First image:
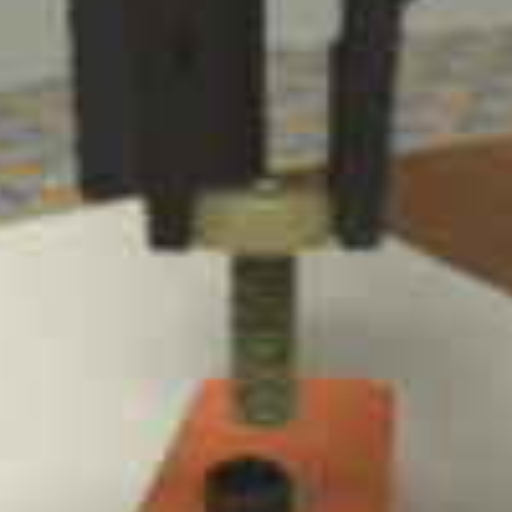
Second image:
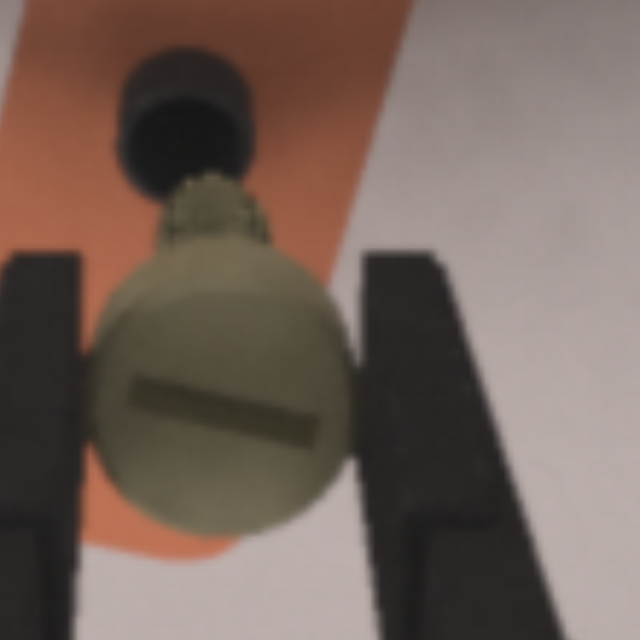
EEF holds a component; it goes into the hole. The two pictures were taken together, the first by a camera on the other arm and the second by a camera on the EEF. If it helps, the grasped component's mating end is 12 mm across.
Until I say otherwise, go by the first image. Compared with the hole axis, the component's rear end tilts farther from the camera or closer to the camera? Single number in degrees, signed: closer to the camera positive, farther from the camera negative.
-11
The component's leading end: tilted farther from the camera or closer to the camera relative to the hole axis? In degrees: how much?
closer, 11°
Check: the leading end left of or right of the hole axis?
right
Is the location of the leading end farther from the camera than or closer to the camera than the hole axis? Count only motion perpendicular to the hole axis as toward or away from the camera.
closer
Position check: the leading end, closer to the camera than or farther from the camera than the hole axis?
closer
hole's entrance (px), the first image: (246, 475)
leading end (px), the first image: (264, 423)
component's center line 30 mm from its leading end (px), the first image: (262, 245)
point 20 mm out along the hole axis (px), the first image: (245, 370)
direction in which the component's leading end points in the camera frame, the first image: [0.02, 0.95, 0.30]
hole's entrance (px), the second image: (185, 149)
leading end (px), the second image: (212, 231)
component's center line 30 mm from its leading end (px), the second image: (220, 364)
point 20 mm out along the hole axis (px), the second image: (183, 254)
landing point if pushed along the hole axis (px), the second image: (212, 173)
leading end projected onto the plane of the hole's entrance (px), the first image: (264, 483)
